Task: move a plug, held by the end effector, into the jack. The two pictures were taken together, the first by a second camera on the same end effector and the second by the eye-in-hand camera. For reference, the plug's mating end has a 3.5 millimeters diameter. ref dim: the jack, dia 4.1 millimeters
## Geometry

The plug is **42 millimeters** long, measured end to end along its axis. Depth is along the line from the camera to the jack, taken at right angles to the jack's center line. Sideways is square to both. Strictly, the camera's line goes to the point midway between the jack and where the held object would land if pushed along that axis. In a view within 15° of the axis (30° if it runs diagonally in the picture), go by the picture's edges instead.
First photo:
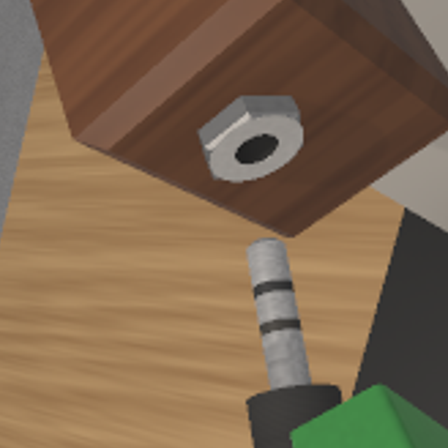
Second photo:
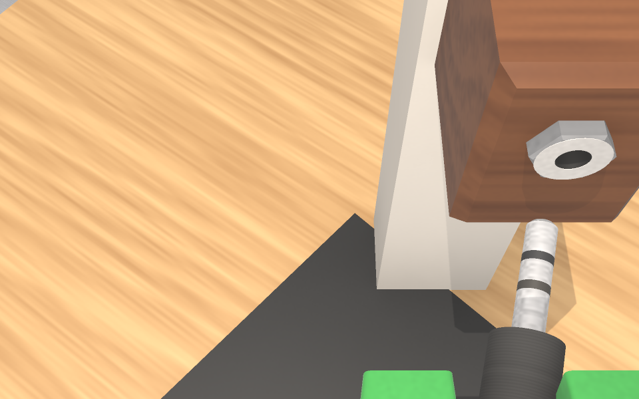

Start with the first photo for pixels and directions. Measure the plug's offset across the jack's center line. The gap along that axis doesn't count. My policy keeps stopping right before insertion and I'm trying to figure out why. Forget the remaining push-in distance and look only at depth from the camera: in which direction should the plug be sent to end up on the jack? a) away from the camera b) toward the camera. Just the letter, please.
b
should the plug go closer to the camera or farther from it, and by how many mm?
closer to the camera, 4 mm
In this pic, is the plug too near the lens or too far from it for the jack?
Too far
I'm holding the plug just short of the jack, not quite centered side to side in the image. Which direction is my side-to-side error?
Leftward.
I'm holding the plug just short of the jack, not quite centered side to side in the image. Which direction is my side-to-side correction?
Rightward.
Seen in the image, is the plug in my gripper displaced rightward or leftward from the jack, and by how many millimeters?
Leftward, 3 mm
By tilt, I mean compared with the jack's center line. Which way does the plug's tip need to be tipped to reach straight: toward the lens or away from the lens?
Away from the lens, by 9°.
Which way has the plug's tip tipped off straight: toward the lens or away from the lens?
Toward the lens, by 9°.
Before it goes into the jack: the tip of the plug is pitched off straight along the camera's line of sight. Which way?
Toward the lens
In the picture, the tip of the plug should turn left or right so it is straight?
left
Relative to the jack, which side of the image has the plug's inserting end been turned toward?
Right
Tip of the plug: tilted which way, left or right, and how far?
12° to the right
